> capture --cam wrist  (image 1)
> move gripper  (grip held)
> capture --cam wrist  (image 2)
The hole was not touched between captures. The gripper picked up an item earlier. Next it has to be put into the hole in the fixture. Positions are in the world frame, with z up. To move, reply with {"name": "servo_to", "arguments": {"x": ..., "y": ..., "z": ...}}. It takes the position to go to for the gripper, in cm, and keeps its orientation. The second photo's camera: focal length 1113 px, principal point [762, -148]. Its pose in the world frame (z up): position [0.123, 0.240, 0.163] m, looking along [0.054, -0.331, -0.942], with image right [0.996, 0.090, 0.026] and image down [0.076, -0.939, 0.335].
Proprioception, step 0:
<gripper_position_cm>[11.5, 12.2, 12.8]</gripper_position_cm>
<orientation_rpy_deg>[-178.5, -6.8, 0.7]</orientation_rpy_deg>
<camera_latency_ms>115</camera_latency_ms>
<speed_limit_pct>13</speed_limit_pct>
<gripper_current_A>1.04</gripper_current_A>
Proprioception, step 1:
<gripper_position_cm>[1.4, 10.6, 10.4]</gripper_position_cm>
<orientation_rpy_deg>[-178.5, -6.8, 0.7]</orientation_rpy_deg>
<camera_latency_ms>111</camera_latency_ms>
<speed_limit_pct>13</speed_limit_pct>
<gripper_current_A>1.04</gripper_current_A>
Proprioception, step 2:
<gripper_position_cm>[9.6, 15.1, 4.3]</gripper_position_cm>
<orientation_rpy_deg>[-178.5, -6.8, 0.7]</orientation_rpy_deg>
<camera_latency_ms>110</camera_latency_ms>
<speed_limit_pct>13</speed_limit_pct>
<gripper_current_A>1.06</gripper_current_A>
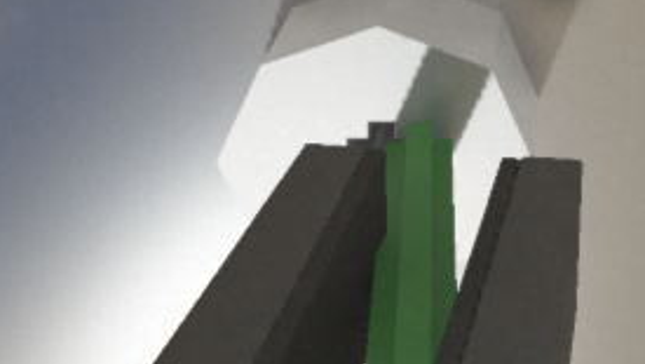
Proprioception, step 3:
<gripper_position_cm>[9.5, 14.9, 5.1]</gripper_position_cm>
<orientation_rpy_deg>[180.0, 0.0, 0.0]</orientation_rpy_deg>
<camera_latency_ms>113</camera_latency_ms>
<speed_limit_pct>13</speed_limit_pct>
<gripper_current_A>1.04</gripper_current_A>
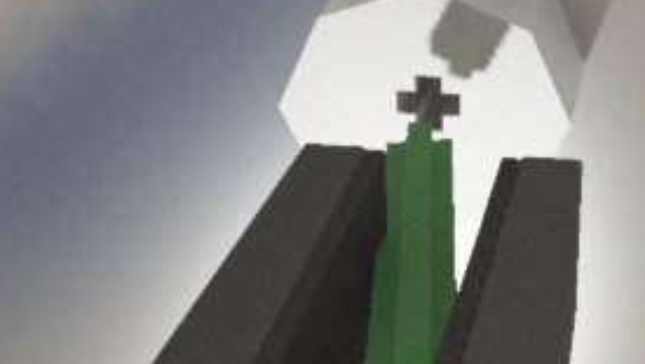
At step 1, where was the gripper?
[1.4, 10.6, 10.4]

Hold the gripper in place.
{"name": "servo_to", "arguments": {"x": 9.5, "y": 14.9, "z": 5.1}}

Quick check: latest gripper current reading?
1.04 A
